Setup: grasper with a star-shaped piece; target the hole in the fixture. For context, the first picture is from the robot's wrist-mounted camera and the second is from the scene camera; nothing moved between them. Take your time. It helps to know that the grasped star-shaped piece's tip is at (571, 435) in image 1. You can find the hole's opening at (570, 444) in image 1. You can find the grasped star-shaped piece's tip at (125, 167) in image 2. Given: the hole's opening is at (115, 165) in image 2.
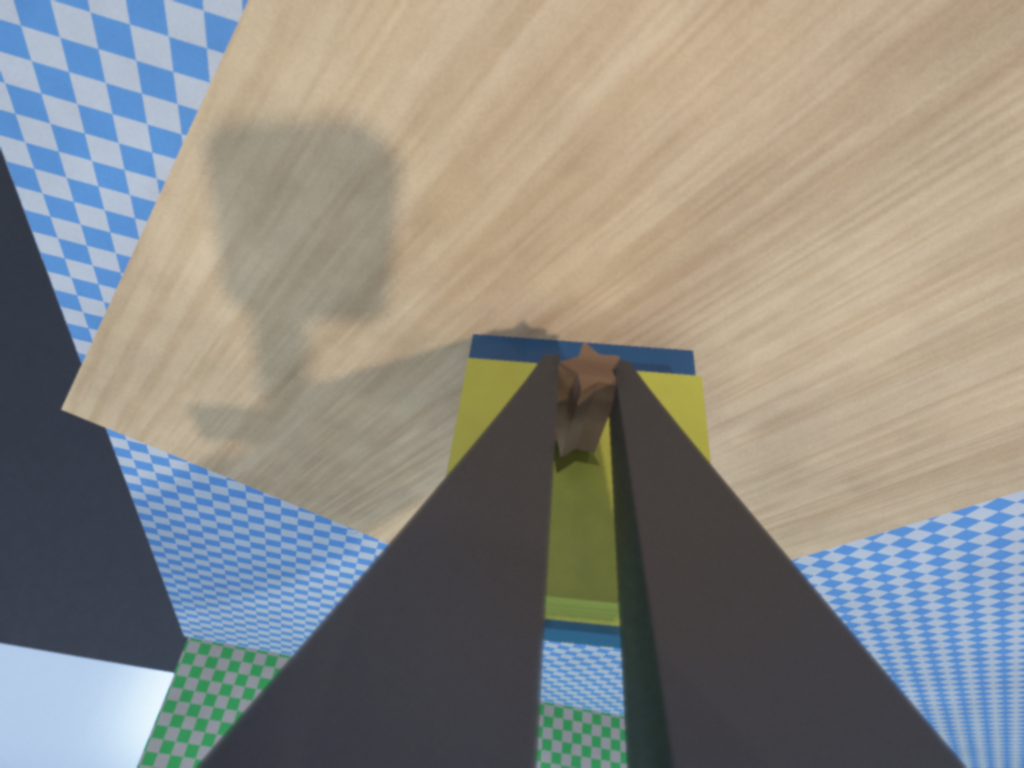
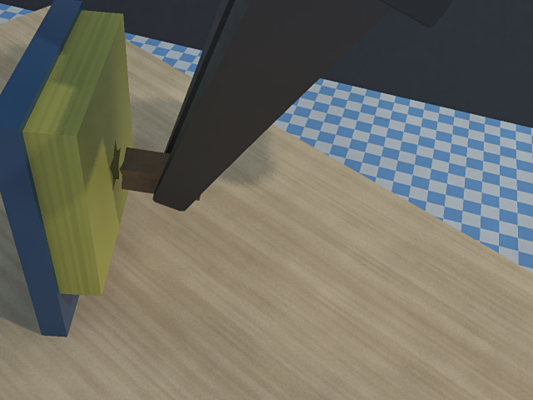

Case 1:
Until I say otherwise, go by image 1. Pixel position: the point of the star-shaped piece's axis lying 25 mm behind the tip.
(591, 372)

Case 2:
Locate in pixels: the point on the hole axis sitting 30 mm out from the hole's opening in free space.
(579, 368)

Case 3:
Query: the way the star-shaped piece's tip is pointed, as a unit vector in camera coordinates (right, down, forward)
[-0.11, 0.62, 0.78]

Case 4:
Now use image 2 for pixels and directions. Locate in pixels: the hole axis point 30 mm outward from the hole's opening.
(203, 172)

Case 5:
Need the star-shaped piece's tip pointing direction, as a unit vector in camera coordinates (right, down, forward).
[-0.99, -0.15, 0.03]

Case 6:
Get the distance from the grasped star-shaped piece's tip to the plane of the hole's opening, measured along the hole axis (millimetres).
3.3 mm

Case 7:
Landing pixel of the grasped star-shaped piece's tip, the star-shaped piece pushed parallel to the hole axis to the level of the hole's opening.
(115, 166)

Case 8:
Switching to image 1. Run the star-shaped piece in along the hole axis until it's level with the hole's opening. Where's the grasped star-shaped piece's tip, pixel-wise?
(570, 442)

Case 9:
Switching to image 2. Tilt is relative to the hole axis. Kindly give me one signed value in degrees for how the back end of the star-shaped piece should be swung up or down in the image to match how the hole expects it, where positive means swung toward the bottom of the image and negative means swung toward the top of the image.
-4°

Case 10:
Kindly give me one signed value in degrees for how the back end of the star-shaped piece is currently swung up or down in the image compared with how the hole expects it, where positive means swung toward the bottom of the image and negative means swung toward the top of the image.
+4°

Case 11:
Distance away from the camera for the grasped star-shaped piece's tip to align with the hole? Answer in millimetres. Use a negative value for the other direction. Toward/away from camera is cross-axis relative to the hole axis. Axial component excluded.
-0.4

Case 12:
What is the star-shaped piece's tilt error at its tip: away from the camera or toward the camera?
The tip is off by 5° away from the camera.

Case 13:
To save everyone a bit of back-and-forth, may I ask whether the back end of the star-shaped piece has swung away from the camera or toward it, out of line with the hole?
Toward
